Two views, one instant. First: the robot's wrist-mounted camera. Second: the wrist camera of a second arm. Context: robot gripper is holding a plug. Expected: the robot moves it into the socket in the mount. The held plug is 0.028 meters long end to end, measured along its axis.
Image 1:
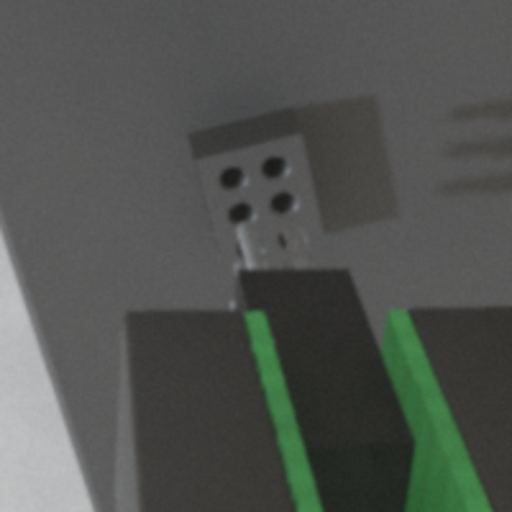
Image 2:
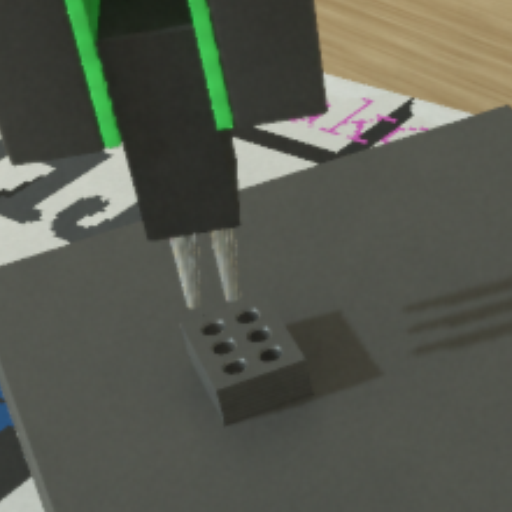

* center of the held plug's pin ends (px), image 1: (265, 266)
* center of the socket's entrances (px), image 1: (263, 209)
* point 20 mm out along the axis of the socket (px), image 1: (311, 358)
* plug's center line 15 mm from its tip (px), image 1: (302, 387)
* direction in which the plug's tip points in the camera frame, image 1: [0.00, -0.47, 0.88]
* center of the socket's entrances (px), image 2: (241, 340)
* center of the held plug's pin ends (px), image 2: (213, 279)
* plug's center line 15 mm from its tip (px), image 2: (179, 138)
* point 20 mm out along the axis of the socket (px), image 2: (198, 160)
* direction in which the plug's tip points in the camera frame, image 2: [0.10, 0.81, 0.57]
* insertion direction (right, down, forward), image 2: [0.10, 0.81, 0.57]
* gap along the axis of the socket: 8 mm
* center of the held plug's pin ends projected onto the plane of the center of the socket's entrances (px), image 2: (229, 345)
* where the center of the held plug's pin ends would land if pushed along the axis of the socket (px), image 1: (248, 213)
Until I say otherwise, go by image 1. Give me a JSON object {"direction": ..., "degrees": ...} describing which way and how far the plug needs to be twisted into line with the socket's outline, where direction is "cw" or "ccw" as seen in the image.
{"direction": "ccw", "degrees": 15.8}
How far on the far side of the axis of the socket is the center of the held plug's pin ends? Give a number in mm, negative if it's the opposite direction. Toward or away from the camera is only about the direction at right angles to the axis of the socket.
0
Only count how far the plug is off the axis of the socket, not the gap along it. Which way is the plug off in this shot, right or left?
It's off to the left.
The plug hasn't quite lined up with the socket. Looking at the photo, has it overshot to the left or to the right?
It has overshot to the left.
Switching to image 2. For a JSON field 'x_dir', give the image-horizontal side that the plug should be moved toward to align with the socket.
right
